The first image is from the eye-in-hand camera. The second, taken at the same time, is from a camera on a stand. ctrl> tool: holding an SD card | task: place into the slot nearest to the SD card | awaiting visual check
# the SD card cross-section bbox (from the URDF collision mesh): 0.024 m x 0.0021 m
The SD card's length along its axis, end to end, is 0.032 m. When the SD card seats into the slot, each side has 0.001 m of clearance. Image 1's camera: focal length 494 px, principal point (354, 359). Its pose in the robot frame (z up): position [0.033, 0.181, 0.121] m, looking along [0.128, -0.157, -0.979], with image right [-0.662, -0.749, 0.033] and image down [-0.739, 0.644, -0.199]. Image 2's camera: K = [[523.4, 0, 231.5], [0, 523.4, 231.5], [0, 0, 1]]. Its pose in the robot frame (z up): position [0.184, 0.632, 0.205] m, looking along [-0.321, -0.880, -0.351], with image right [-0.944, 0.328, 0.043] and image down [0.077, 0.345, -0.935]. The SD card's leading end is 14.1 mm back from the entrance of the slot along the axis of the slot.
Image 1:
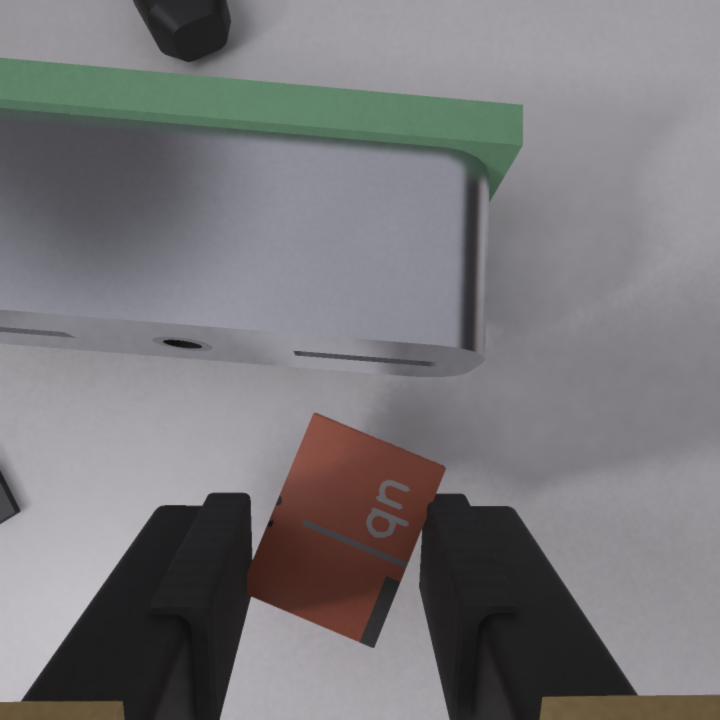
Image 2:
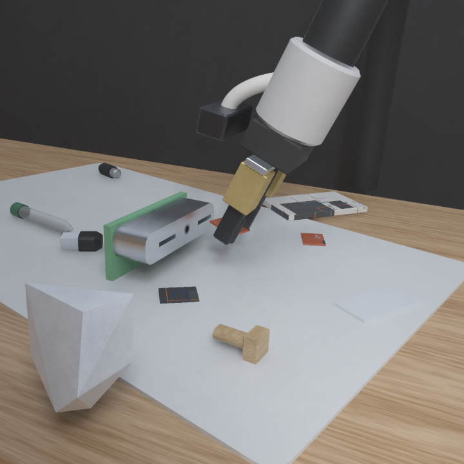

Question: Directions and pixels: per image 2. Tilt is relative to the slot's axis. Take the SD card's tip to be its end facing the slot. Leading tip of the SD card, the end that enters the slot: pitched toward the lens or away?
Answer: Away
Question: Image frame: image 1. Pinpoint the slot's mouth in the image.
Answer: (366, 359)
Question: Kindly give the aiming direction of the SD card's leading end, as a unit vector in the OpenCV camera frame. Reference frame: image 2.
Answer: [-0.69, -0.42, 0.58]
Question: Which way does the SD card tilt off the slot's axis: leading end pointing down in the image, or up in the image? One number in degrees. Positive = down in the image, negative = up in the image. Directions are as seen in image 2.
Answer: -15
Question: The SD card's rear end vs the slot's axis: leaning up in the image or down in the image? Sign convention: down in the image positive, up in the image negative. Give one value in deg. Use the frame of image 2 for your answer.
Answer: +15
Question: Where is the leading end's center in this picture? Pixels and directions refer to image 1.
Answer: (379, 439)
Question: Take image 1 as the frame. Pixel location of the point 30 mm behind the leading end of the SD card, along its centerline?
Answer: (311, 606)
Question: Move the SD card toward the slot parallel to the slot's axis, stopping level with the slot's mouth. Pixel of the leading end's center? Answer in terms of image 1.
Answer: (384, 357)
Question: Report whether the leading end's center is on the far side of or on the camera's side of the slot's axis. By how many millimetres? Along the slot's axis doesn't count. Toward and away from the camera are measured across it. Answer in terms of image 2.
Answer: far side, 2 mm
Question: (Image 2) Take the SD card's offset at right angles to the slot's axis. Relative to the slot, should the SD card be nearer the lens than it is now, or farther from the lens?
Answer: Nearer
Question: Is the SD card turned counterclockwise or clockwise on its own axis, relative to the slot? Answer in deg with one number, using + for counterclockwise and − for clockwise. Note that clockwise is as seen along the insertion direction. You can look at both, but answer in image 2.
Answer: 0
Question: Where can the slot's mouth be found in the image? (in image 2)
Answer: (204, 219)
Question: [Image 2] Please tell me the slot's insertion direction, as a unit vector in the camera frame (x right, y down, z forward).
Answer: [-0.89, -0.19, 0.41]
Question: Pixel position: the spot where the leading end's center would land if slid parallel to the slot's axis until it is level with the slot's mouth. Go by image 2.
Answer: (205, 216)
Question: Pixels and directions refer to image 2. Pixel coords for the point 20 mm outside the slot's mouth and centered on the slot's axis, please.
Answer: (222, 223)
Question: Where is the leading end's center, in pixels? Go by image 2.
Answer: (218, 219)
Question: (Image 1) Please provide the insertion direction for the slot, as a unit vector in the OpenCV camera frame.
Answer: [0.08, -0.98, 0.20]
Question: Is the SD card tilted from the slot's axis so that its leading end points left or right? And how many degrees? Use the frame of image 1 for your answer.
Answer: right, 18°
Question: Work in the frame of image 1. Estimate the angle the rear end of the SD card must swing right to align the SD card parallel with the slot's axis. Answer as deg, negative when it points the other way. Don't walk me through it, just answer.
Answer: +18
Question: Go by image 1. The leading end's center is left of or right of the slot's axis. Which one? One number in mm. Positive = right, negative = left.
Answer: +3
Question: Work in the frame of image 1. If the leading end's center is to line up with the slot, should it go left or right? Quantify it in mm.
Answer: left, 3 mm
